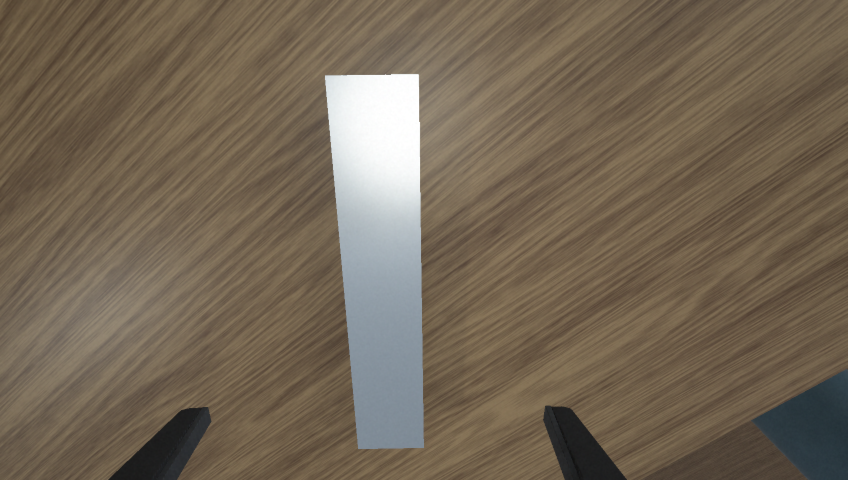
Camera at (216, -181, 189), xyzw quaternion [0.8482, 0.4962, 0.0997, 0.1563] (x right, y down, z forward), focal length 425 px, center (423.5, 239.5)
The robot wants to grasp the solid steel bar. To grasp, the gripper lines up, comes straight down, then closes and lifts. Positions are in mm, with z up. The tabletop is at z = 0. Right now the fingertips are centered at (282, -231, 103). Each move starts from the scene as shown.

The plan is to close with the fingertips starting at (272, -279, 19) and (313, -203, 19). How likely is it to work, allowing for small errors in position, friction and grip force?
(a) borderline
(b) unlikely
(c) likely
a

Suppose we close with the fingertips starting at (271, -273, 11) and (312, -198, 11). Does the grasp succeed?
Yes.

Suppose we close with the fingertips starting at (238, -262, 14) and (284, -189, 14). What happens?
It swings in the fingers, since they grip too far from its center of mass.

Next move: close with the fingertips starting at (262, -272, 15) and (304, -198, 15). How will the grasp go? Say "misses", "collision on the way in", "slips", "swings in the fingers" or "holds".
holds
